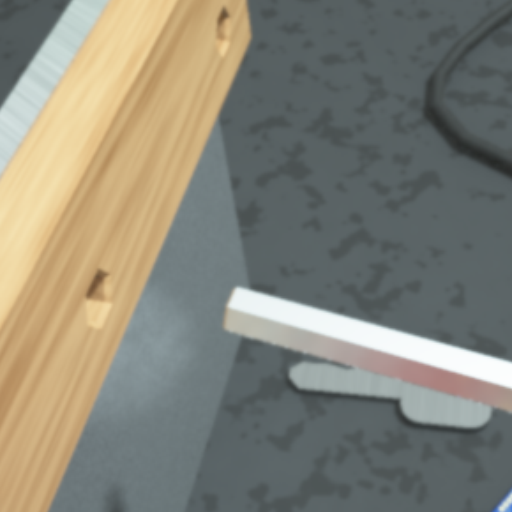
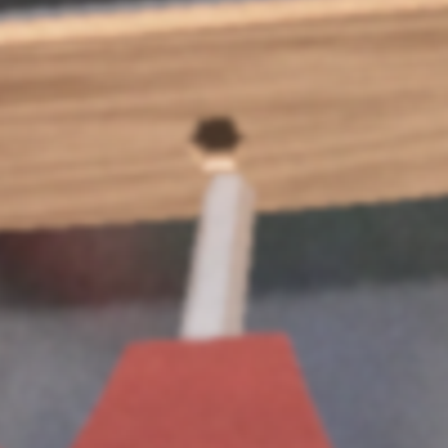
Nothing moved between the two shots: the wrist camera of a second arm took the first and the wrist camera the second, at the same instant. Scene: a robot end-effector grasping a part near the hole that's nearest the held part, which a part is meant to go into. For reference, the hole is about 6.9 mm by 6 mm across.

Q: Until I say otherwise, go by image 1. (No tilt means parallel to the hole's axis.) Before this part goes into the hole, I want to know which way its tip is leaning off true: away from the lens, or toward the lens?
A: Toward the lens

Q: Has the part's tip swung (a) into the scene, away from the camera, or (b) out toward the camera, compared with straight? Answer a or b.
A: b

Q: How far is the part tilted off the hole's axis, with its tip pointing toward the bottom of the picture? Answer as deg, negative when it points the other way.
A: -7.5

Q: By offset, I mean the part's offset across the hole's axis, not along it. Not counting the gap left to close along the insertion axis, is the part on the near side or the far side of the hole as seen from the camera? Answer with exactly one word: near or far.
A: far

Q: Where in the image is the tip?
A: [230, 308]

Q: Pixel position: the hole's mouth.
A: [99, 299]

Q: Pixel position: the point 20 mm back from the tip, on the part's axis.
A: [381, 351]

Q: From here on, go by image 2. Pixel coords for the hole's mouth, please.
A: [216, 142]

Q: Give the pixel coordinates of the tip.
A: [229, 192]

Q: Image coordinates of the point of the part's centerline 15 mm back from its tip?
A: [221, 255]

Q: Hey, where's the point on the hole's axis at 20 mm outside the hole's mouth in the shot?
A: [215, 197]

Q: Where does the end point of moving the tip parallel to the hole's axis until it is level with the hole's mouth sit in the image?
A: [229, 145]

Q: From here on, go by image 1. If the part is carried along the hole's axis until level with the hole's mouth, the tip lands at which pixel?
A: [105, 291]

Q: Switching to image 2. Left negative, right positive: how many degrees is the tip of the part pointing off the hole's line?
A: 3.5°
